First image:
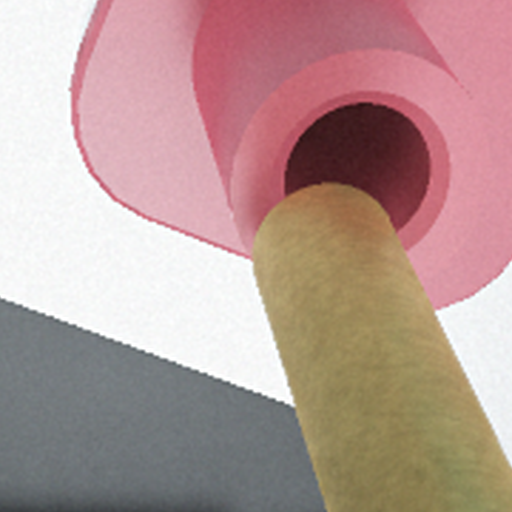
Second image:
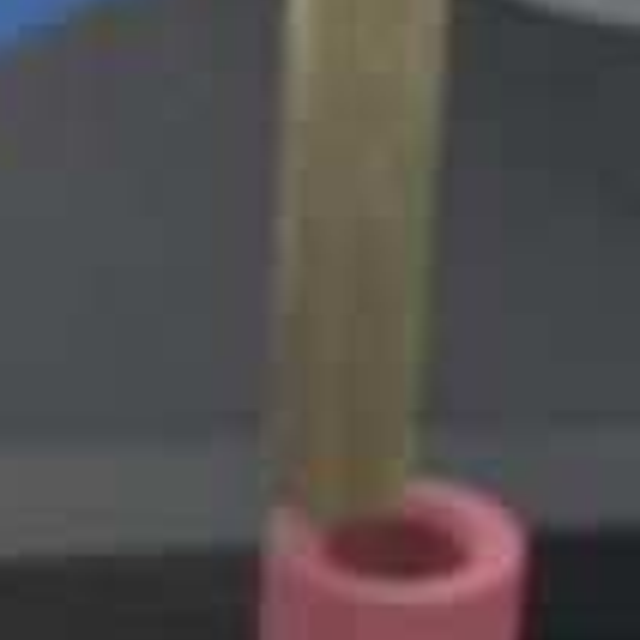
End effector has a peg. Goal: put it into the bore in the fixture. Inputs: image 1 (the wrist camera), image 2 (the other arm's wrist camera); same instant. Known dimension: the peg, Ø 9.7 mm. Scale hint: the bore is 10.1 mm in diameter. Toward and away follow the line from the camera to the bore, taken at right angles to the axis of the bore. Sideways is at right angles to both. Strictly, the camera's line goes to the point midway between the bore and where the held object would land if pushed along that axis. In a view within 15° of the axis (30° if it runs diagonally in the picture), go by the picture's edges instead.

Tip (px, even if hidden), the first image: [319, 245]
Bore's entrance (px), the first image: [360, 183]
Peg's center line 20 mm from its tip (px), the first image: [373, 378]
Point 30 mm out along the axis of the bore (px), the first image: [456, 382]
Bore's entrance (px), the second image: [395, 537]
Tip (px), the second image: [336, 507]
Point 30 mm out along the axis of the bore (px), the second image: [425, 127]
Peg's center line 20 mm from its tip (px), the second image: [353, 236]
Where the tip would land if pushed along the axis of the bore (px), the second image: [334, 542]
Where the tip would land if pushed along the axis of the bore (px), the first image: [313, 229]
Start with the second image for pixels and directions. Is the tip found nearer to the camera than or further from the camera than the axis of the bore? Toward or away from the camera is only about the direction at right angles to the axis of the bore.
Nearer
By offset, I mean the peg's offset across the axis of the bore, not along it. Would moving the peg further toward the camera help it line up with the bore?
No
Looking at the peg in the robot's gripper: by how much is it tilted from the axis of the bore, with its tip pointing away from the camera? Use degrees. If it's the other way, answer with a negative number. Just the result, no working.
0
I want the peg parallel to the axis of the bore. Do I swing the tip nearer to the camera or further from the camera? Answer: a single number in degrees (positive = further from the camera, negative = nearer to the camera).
0
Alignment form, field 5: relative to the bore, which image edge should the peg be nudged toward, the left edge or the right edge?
Right edge
